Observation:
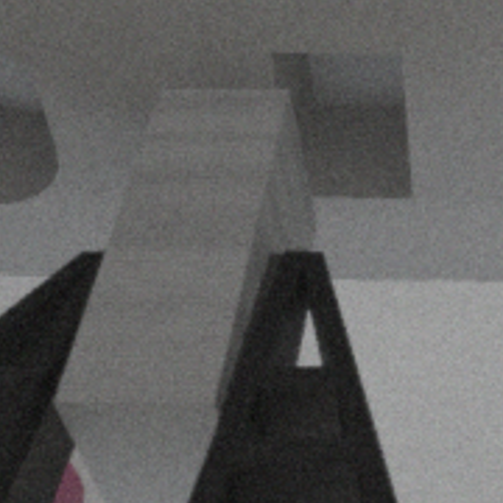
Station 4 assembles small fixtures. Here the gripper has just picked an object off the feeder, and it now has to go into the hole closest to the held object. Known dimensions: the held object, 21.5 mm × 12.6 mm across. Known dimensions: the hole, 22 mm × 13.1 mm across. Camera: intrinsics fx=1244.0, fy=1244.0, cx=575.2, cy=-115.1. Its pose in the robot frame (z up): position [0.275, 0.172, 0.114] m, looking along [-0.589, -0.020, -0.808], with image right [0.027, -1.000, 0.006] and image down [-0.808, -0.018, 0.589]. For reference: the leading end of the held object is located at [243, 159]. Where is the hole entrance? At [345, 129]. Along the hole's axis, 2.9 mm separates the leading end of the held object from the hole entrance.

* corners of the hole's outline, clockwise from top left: [271, 52], [401, 54], [412, 198], [294, 196]
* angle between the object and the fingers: 13.2°
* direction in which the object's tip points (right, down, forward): [0.00, -0.63, 0.78]
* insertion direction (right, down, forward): [-0.01, -0.59, 0.81]
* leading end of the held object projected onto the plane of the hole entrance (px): [248, 138]
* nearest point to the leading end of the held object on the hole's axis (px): [341, 149]
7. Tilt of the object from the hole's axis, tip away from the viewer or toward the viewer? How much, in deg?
toward, 2.9°
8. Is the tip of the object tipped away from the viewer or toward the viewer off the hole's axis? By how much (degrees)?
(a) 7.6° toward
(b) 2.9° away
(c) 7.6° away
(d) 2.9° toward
d
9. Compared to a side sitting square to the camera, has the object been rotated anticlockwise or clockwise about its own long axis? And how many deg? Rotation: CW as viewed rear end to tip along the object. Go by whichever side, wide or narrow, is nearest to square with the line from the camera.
anticlockwise, 18.5°
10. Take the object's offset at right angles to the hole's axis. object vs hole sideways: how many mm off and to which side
9.6 mm, left
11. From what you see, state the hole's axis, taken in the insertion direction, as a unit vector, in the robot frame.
[0.00, 0.00, -1.00]
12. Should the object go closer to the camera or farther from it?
Closer
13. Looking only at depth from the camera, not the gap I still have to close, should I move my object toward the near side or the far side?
Toward the near side.
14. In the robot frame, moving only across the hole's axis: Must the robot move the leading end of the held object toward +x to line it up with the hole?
yes
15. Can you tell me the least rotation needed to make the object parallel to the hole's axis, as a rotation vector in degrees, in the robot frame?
[0, 3, 0]
